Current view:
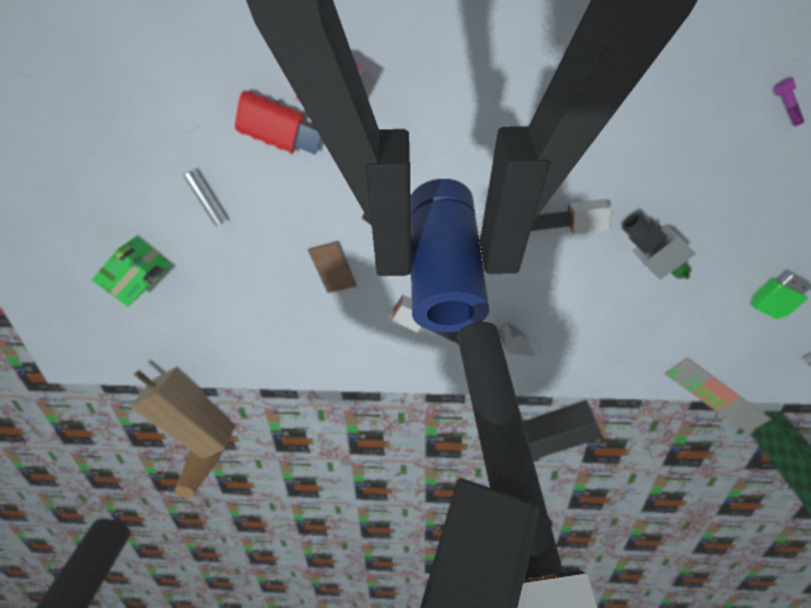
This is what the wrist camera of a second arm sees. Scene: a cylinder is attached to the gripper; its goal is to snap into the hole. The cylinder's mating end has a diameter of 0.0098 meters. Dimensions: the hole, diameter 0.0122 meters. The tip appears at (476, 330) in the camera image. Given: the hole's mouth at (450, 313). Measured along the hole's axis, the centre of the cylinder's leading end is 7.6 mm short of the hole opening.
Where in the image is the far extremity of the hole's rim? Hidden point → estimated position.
(452, 325)
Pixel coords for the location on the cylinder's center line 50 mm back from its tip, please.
(536, 575)
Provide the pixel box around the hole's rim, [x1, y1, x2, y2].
[426, 300, 474, 325]
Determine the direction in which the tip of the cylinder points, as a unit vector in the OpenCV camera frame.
[-0.13, -0.85, 0.51]
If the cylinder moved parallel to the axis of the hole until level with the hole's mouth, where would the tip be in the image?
(473, 303)
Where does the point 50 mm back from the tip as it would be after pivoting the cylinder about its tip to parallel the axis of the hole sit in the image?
(507, 578)
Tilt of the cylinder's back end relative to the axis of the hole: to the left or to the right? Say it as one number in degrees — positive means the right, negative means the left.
+6
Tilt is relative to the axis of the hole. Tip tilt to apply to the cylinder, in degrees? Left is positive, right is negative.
-6°
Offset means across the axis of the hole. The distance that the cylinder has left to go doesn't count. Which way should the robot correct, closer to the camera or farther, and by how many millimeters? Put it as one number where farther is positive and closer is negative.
+4 mm
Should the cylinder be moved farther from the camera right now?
Yes
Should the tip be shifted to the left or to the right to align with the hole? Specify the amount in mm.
left, 6 mm
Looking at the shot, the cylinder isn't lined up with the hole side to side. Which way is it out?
Right
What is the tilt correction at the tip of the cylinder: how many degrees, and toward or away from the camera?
3° away from the camera
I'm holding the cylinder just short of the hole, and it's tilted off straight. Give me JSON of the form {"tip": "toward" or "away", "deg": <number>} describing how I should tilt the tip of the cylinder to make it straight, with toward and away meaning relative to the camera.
{"tip": "away", "deg": 3}
